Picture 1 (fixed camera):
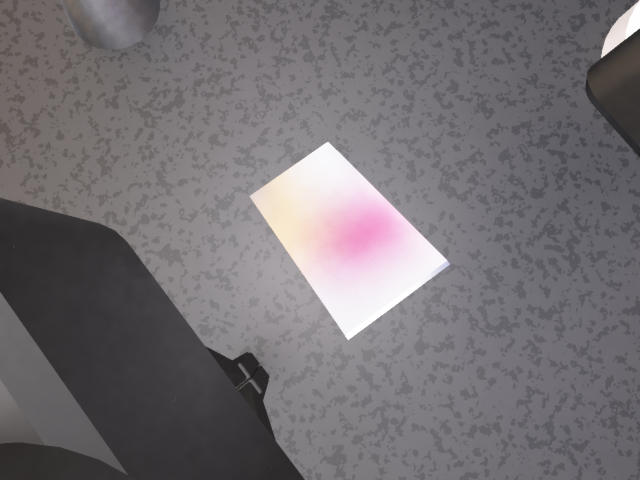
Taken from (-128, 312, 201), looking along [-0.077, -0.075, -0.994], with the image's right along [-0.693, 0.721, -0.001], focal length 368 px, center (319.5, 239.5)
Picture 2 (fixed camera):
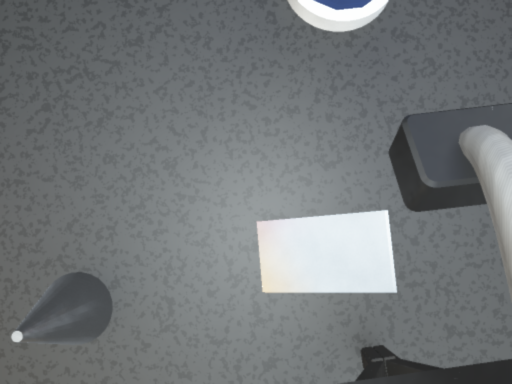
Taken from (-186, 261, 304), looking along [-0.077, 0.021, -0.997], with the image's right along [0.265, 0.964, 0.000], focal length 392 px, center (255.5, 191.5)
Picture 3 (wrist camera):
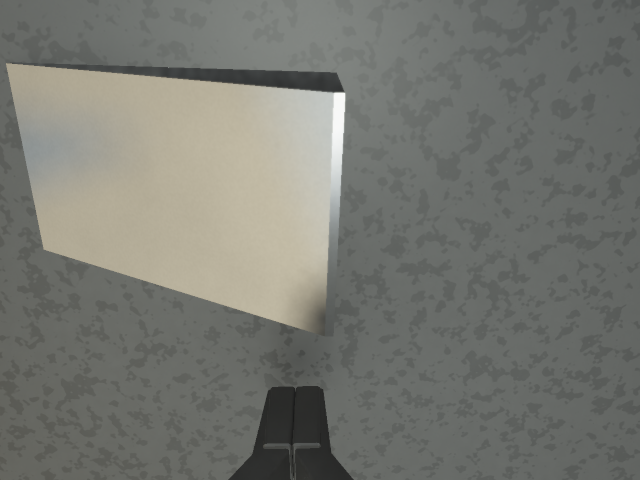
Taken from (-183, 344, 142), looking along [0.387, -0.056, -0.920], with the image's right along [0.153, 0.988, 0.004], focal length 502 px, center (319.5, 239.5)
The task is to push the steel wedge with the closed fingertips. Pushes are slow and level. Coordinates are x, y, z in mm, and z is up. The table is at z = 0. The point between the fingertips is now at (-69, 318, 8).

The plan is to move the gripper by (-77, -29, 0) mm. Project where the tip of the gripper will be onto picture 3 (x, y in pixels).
(147, 200)

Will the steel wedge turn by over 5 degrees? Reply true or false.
true
